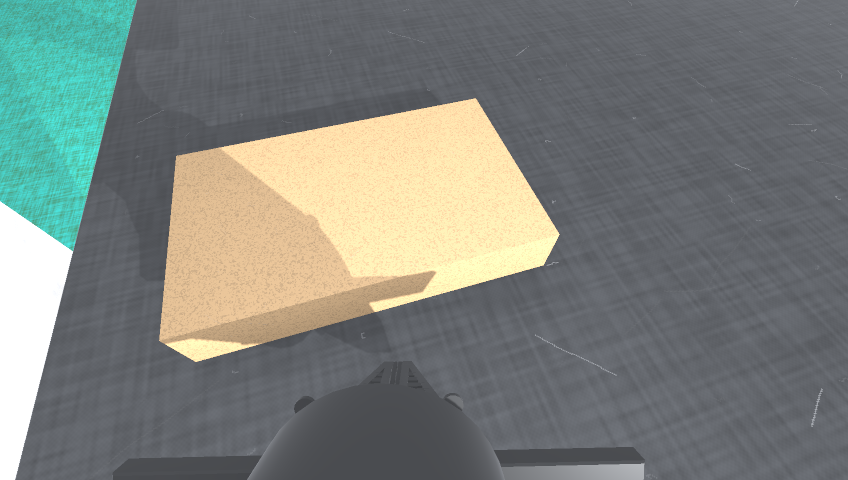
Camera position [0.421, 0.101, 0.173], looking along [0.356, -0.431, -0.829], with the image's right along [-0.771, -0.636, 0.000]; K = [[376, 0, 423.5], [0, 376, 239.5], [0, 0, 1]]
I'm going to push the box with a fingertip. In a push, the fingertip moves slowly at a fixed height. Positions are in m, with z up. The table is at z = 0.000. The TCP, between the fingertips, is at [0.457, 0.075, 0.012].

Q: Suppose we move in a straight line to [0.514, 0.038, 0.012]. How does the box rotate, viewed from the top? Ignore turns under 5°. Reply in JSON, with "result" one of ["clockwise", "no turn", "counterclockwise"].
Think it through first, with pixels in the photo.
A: The push goes from [398, 371] to [364, 242].
In the photo, it goes mostly up.
The center of mass is at [357, 209].
The push's line passes through the center of mass.
Pushing up, through the center of mass, slides it with almost no turn.
Answer: {"result": "no turn"}

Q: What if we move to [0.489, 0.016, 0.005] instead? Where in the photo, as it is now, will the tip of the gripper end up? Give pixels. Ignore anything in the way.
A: [428, 247]

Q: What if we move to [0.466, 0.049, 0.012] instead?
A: [421, 313]
